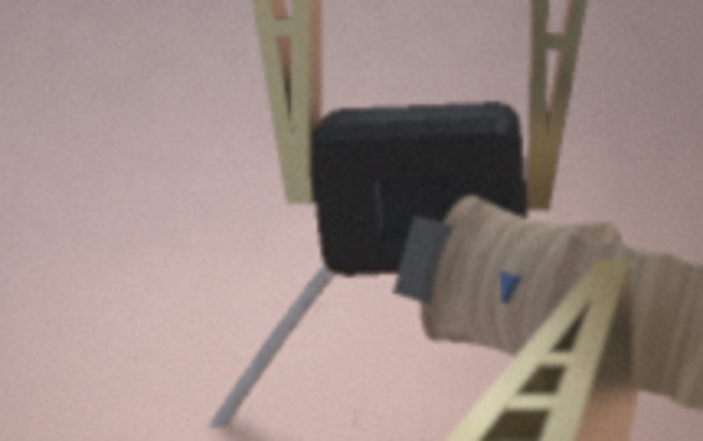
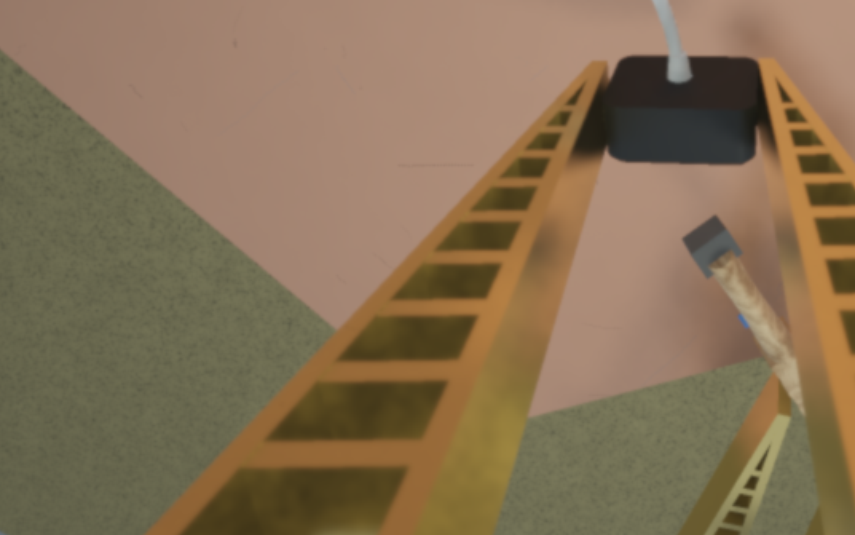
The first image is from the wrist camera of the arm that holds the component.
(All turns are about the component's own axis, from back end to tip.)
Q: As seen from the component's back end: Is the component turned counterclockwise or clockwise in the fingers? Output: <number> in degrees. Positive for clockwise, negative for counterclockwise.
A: +22.3
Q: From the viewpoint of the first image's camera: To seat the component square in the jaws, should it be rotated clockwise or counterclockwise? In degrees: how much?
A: counterclockwise, 22.3°
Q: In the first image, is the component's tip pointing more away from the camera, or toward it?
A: away
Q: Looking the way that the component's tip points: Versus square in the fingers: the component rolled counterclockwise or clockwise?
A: clockwise
